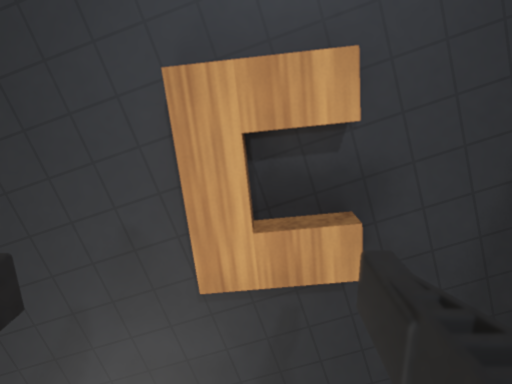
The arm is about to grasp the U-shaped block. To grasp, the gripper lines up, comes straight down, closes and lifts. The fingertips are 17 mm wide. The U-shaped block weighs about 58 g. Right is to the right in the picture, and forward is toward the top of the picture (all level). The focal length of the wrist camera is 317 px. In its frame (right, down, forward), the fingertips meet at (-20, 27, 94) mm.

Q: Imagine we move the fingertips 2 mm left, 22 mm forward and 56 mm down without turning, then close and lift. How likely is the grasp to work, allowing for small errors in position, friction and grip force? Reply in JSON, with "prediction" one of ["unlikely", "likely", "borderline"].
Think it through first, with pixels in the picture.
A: Open fingertips: (95, 172) and (320, 170)
Their height above the table: 11 mm
Way in: clear.
The fingers overlap it by 6 mm from their tips.
Width at the pads: 29 mm
Once gripped, the pads press on it head-on.
Weight: about 58 g
Center of mass: (258, 180), 20 mm horizontally from the middle of where it's gripped
The pads can hold that.
Answer: {"prediction": "likely"}
